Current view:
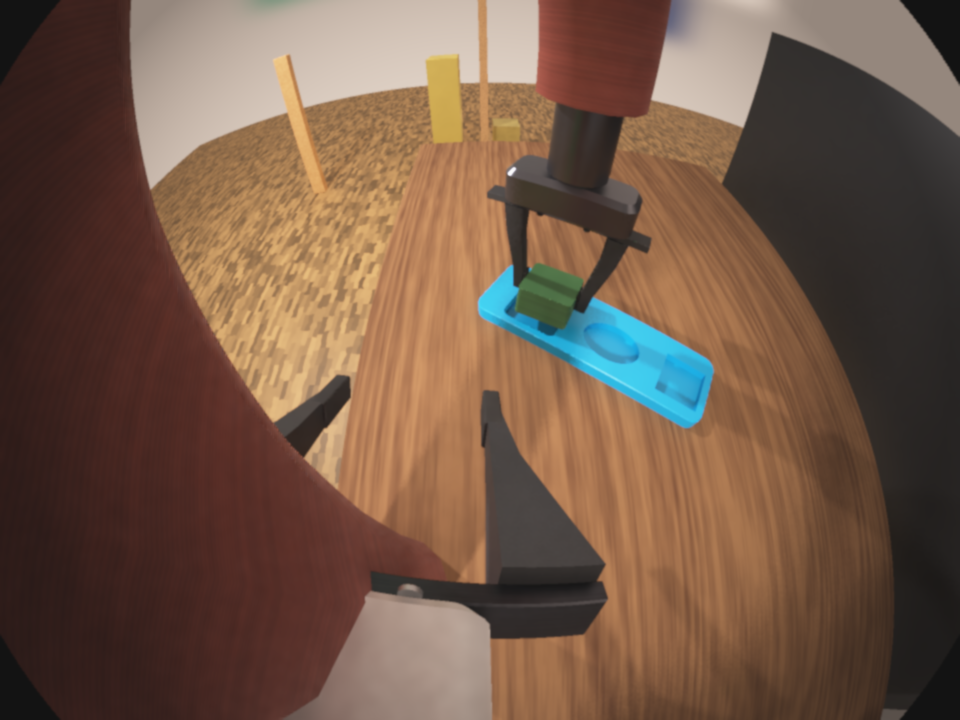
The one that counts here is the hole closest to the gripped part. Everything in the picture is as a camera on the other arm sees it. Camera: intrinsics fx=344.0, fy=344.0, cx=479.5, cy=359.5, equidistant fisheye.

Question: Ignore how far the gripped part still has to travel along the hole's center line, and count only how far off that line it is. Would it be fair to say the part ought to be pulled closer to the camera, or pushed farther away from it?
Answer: pushed
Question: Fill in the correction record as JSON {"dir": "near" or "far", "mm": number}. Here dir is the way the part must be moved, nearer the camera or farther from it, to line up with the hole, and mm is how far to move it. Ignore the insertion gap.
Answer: {"dir": "far", "mm": 2.7}
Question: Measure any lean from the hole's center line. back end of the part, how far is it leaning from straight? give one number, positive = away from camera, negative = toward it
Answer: +9°
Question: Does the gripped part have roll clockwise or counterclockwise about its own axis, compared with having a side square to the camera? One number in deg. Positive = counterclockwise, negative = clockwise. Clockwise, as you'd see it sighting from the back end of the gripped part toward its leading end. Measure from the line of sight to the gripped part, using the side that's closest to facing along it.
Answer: -10
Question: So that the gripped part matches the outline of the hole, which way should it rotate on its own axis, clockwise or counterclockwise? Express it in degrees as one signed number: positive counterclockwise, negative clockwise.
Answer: -7
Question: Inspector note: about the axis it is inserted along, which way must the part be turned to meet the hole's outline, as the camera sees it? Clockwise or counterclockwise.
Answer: clockwise
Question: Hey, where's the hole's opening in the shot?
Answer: (540, 306)
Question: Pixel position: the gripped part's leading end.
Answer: (547, 305)
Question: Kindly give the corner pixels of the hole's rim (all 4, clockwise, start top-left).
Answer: (530, 280), (575, 301), (552, 336), (504, 311)
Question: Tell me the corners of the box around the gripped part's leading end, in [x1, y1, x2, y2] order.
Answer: [513, 284, 577, 330]
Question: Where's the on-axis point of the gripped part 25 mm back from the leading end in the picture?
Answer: (552, 284)
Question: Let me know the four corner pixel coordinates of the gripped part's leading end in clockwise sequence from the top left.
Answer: (532, 284), (577, 301), (563, 330), (513, 311)
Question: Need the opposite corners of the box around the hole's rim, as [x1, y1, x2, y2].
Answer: [504, 280, 575, 336]
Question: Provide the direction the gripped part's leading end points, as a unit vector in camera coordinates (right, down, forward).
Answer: [-0.06, 0.65, 0.76]
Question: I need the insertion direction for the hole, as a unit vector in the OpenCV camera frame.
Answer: [0.02, 0.54, 0.84]
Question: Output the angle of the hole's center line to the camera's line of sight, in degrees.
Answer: 42 degrees
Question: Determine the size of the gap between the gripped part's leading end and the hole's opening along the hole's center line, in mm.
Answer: 5.5 mm
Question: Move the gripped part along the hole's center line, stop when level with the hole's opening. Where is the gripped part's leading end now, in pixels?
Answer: (546, 309)
